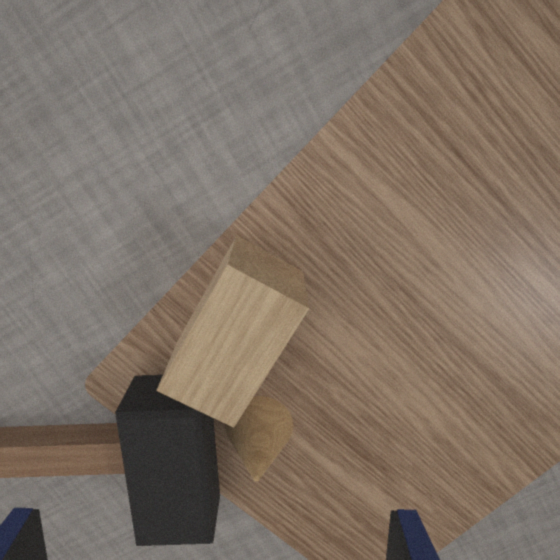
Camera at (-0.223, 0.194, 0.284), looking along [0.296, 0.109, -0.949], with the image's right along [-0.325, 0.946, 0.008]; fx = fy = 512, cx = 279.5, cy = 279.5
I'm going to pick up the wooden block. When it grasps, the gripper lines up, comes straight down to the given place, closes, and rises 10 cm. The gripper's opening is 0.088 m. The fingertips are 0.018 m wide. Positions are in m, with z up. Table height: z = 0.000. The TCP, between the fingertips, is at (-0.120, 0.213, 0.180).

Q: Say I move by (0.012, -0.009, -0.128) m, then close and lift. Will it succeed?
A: Yes
